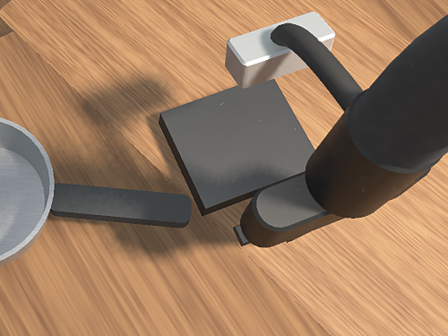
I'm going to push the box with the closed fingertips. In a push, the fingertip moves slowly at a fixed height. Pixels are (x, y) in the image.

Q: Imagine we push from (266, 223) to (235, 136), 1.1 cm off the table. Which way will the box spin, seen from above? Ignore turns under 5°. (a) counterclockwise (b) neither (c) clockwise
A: b
